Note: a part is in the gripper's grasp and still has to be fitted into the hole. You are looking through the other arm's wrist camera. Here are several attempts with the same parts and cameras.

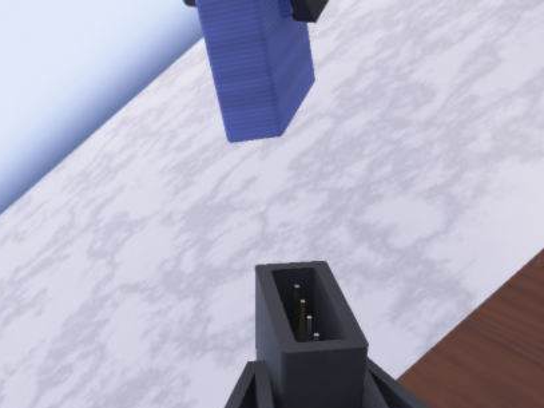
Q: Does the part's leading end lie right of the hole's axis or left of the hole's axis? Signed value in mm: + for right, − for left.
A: -6
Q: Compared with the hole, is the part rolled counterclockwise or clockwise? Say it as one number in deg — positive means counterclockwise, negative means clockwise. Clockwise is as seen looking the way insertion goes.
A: -21.8
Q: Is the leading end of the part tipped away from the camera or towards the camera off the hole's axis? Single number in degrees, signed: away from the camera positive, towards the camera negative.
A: 2.4
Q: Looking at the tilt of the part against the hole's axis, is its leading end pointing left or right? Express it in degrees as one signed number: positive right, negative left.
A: 11.3
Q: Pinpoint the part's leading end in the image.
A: [275, 110]
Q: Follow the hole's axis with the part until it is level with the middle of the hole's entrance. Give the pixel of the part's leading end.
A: [273, 288]
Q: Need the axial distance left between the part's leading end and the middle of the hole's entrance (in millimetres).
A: 31

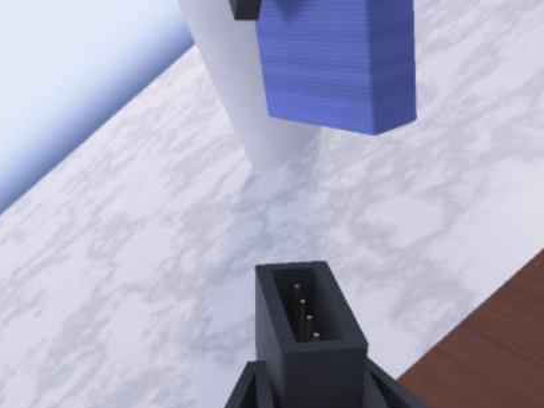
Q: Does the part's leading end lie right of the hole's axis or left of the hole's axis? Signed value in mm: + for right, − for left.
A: 4
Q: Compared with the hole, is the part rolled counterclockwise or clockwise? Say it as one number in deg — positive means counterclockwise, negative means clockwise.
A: 26.2
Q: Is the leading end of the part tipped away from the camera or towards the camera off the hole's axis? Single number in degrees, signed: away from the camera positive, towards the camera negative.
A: -0.1
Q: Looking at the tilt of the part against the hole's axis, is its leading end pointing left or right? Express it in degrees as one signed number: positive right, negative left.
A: 8.9
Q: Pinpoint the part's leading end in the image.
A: [337, 118]
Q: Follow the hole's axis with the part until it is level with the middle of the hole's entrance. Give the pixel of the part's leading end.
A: [326, 290]
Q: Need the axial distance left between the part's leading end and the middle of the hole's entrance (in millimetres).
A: 30

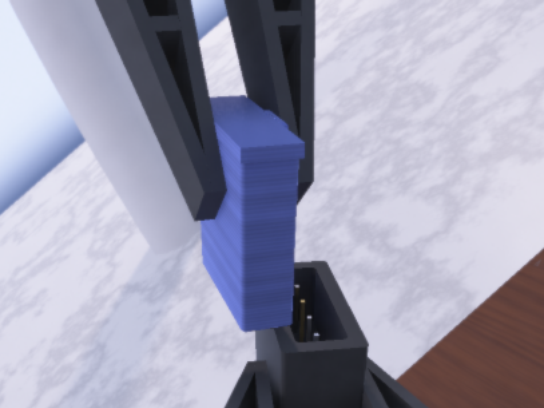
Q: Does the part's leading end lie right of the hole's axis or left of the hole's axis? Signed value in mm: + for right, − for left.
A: -11
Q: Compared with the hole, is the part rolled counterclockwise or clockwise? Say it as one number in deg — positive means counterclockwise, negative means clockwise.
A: 9.7
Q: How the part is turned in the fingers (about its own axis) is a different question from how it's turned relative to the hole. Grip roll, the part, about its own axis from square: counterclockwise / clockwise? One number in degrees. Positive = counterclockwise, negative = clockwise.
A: 0.0
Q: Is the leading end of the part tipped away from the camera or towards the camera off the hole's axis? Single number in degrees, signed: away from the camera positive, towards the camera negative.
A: 0.4
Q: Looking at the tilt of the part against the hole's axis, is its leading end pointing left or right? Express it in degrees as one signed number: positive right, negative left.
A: -0.8
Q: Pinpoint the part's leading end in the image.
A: [243, 291]
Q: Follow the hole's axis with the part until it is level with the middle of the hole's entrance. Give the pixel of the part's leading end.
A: [244, 303]
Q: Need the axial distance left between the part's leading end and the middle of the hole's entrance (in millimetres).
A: 2
